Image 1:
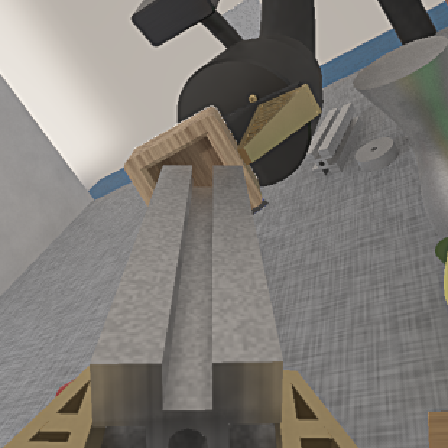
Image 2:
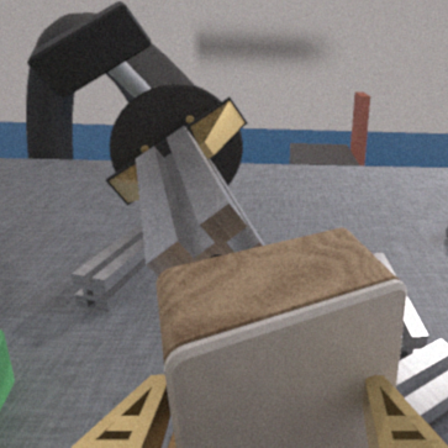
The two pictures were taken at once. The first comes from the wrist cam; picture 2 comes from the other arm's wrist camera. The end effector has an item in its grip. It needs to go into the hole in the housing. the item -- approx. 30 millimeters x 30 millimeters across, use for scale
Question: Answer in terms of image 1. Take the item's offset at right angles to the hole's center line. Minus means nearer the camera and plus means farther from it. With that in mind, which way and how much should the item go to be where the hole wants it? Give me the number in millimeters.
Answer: +4 mm

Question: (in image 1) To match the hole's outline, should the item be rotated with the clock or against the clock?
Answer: against

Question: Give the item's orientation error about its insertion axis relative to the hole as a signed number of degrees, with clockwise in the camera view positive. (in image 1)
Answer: 29.8°

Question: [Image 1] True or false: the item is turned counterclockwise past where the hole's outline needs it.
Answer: False

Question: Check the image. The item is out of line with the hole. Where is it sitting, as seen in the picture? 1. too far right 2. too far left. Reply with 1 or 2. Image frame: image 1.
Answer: 1

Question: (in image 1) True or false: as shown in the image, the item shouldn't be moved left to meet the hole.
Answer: False
